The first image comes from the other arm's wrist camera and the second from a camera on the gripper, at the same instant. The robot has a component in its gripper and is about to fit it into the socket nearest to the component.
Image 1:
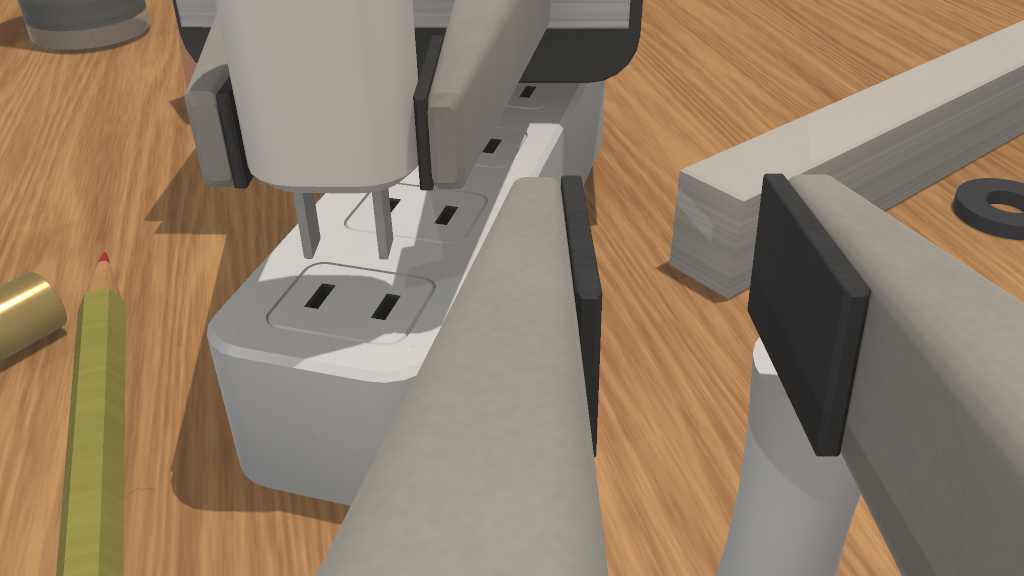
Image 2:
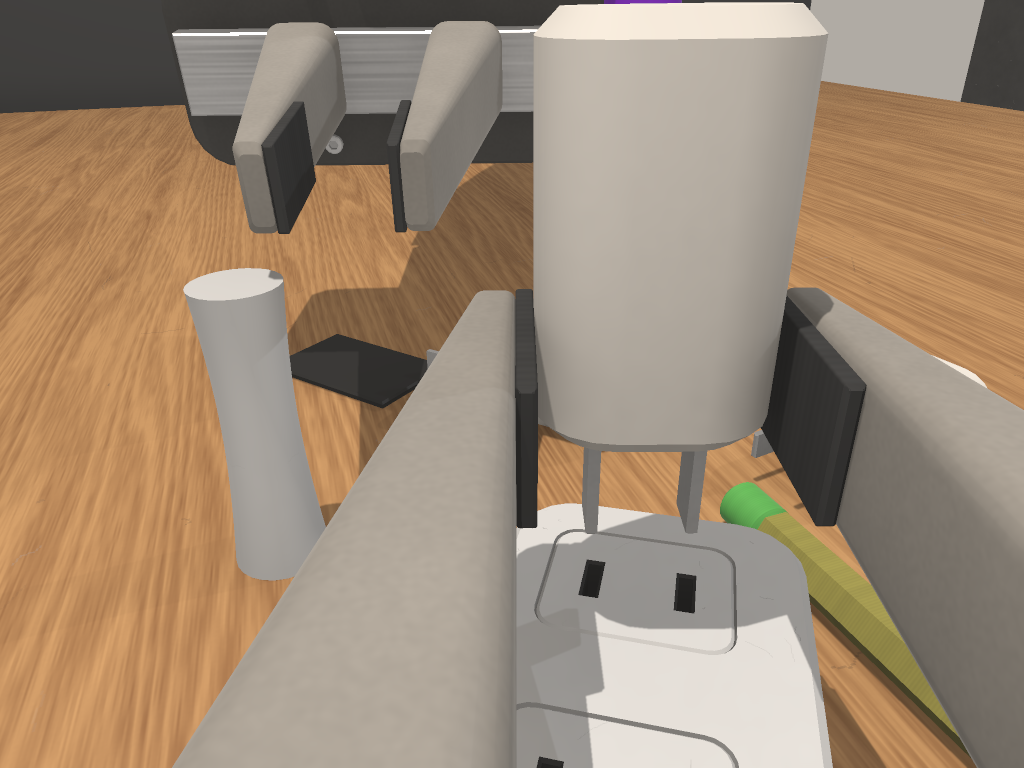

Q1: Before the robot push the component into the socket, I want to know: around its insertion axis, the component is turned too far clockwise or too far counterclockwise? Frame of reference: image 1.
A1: Too far counterclockwise
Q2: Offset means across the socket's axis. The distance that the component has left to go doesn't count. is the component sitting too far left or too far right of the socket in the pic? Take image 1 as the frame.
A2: too far right
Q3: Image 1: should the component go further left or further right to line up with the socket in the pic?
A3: further left
